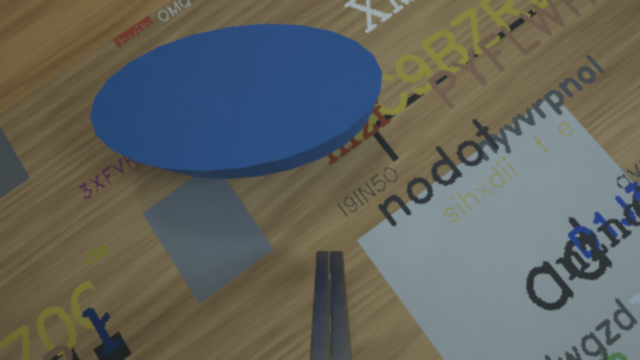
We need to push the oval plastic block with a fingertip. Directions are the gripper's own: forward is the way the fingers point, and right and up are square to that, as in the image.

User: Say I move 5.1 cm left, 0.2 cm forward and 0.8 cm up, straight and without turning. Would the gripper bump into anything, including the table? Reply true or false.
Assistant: false

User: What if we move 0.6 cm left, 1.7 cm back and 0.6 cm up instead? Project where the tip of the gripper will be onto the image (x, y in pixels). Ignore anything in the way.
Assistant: [309, 285]

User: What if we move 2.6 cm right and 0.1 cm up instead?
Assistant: [403, 261]

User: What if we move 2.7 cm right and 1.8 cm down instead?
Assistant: [401, 303]
